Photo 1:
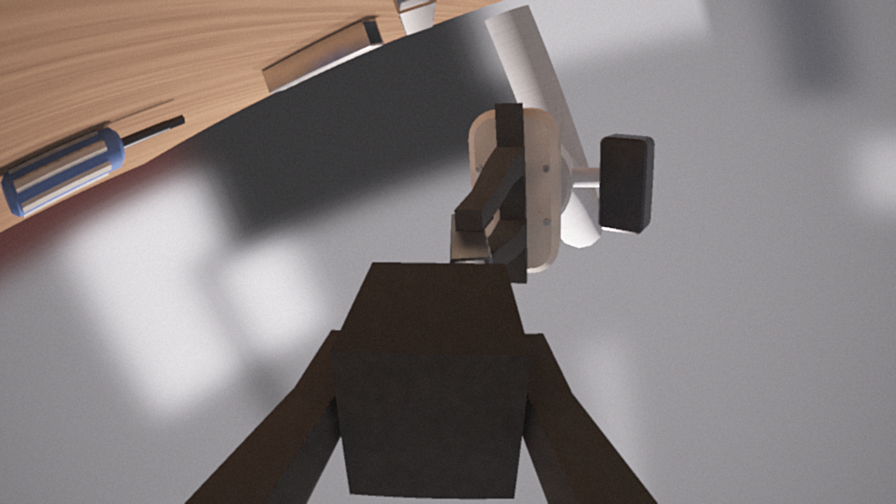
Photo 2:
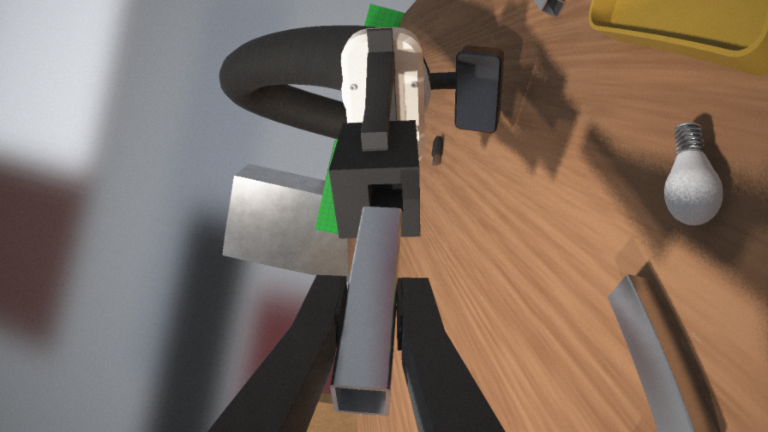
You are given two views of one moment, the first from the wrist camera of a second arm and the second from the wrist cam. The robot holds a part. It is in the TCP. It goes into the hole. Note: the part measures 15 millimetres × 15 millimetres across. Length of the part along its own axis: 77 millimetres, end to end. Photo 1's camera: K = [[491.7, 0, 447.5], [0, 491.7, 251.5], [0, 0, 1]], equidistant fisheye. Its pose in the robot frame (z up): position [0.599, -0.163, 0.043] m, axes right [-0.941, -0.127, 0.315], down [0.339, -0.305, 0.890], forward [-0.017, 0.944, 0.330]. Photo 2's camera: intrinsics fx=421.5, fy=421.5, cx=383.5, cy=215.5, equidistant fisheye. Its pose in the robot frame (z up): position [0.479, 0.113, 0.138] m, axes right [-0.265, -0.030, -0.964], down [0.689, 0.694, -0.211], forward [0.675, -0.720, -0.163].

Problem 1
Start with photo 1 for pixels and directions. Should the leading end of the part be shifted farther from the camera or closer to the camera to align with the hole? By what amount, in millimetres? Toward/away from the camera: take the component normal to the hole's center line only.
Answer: 0.5 mm closer
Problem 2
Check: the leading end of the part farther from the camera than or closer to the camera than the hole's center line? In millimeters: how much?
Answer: 0.5 mm farther
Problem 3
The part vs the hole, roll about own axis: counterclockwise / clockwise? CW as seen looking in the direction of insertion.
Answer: clockwise
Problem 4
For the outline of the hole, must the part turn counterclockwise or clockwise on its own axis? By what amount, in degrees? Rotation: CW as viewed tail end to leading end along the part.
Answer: 4.2° counterclockwise
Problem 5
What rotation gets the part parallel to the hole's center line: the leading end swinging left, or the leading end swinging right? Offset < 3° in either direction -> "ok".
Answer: ok
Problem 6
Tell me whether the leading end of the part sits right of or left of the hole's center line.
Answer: right
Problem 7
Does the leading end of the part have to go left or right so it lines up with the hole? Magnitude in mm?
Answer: 7.3 mm left
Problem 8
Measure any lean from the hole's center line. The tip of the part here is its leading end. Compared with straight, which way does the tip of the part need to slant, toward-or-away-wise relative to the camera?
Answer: Away from the camera
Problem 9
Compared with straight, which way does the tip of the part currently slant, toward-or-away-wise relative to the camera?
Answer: Toward the camera
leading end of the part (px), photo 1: [471, 277]
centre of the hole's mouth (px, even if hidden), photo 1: [450, 311]
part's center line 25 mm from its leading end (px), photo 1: [469, 257]
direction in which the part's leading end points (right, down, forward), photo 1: [-0.01, 0.28, -0.96]
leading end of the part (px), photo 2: [381, 223]
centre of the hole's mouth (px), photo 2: [385, 198]
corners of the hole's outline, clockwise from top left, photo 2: [367, 184], [402, 183], [403, 211], [370, 212]
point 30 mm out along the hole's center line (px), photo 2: [383, 240]
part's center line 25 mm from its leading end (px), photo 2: [376, 267]
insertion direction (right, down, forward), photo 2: [0.03, -0.58, 0.81]
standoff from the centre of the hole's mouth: 28.5 mm
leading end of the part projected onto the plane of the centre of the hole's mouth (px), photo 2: [384, 184]
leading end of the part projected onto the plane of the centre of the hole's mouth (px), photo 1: [474, 312]
